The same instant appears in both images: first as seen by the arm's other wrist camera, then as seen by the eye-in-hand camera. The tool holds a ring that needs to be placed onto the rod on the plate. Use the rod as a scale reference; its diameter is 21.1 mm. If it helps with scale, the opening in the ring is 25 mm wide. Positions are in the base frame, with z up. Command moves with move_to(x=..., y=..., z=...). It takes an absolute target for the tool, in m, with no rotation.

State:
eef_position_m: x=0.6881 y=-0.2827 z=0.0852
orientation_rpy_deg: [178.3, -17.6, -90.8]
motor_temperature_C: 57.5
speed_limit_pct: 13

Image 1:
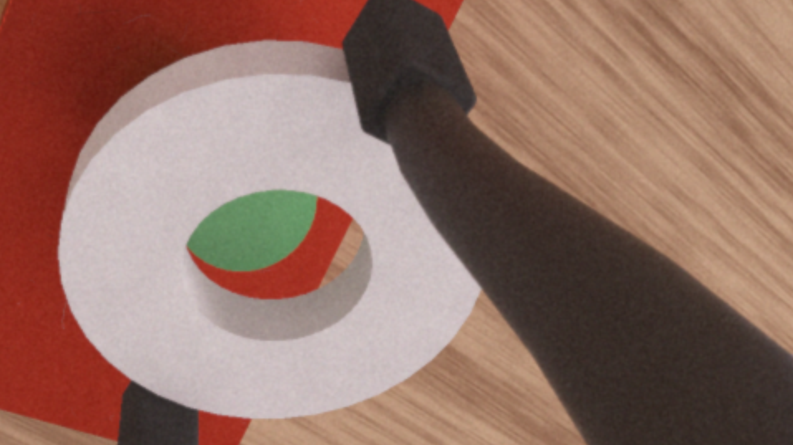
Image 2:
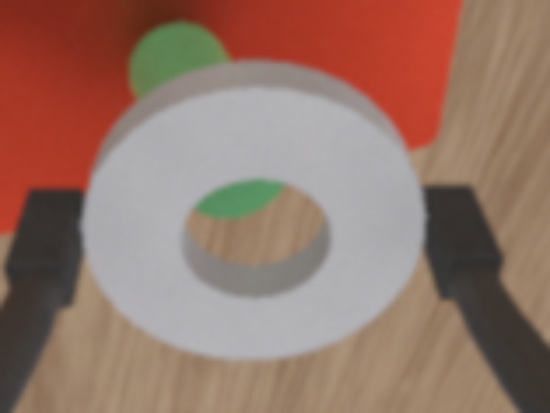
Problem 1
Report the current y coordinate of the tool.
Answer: -0.2827
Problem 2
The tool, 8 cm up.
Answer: move_to(x=0.6881, y=-0.2827, z=0.1652)
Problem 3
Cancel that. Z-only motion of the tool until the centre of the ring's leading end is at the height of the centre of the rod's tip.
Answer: move_to(x=0.6881, y=-0.2827, z=0.0767)
